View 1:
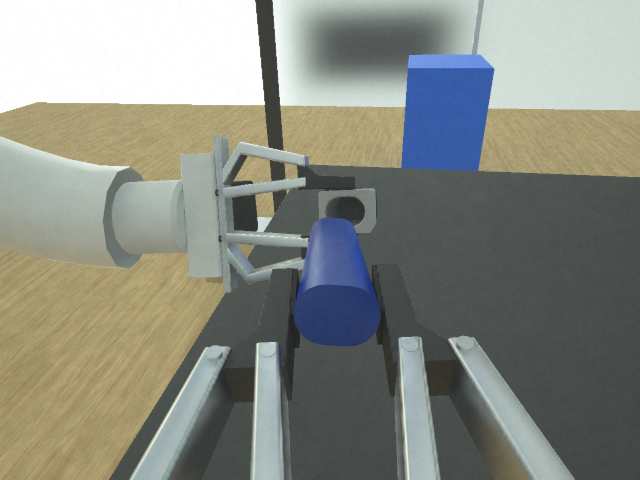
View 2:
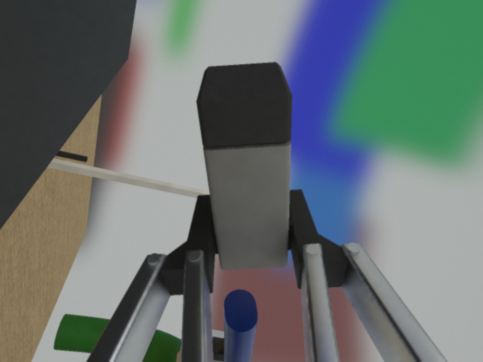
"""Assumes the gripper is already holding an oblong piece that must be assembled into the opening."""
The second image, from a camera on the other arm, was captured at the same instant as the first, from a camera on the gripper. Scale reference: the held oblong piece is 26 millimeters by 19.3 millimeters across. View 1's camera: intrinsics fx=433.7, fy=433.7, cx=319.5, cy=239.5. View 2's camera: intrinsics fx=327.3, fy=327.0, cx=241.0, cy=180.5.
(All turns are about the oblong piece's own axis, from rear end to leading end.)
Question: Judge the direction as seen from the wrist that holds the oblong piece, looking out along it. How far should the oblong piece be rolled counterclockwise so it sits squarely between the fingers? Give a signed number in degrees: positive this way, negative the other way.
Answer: 6
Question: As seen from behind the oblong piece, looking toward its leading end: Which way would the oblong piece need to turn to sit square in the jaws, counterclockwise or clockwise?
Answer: Counterclockwise
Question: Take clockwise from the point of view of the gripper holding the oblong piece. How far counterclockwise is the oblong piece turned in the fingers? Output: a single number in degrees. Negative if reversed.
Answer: -6
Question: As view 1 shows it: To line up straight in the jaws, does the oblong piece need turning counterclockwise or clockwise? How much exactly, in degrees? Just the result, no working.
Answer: Counterclockwise, 6°
